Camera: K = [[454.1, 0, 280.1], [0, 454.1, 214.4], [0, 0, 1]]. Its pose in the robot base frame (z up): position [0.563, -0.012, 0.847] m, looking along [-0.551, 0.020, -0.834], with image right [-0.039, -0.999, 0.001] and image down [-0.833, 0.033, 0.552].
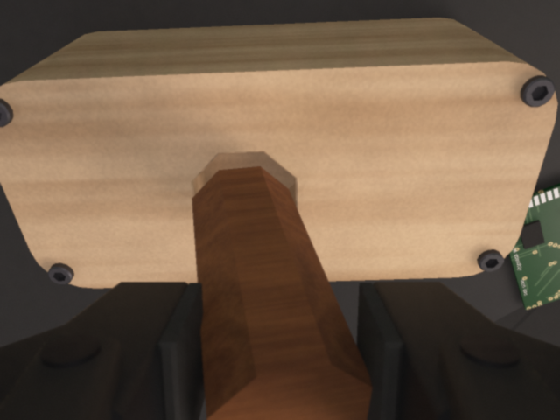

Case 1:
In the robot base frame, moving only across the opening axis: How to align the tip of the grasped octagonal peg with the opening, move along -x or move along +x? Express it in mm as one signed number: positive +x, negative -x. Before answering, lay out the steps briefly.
Move right ≈ 0.4 mm, along [-0.19, -0.98, 0.00]
Move farther from the camera ≈ 1.6 mm, along [-0.98, 0.19, 0.00]
x: 0.4 × -0.19 + 1.6 × -0.98 = -1.6 mm
=> -1.6
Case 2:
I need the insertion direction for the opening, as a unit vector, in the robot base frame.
[0.00, 0.00, -1.00]
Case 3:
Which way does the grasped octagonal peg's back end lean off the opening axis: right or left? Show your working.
Tip at (241,210)
30 mm back along its center line: (267,318)
If it were straight, that would be at (227,323)
The difference has a component of 39.1 px right
At about 6.88 px/mm, that's 39.1 / 6.88 = 5.7 mm
Its back end leans asin(5.7 / 30) = 11° that way, so its tip points left
=> Right
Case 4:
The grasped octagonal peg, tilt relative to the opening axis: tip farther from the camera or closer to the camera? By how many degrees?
Farther, 2 degrees
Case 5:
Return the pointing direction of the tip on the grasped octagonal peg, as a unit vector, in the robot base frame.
[0.00, 0.19, -0.98]
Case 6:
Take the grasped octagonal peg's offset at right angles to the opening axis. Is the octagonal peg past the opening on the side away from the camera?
No
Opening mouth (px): (245,199)
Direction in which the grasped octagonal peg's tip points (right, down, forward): [-0.20, -0.53, 0.82]
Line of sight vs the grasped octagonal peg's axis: 33 degrees
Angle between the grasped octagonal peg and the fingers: 22 degrees
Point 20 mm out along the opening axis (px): (238,257)
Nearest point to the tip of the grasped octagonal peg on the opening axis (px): (243,217)
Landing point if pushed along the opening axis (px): (244,192)
